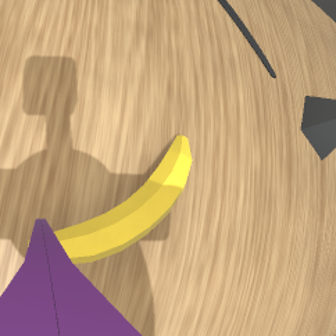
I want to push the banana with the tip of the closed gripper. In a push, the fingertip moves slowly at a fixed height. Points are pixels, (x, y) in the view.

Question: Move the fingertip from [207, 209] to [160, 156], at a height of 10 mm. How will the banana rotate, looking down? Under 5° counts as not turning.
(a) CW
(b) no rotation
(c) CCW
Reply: c
